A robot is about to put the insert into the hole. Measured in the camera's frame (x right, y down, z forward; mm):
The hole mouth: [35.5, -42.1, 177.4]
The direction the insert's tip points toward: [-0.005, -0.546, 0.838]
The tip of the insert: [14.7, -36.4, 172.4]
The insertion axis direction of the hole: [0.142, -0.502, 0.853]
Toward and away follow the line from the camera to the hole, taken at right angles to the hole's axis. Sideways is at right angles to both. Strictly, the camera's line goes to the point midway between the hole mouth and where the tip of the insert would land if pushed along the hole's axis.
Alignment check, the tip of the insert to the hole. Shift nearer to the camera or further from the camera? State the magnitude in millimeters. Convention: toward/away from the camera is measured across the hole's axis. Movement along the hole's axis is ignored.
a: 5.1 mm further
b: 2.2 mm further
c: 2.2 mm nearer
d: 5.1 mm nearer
c
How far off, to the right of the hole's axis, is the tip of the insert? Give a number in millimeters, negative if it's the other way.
-19.6
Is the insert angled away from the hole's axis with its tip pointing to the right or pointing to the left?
left
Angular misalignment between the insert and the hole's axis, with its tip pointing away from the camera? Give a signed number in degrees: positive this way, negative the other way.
-3
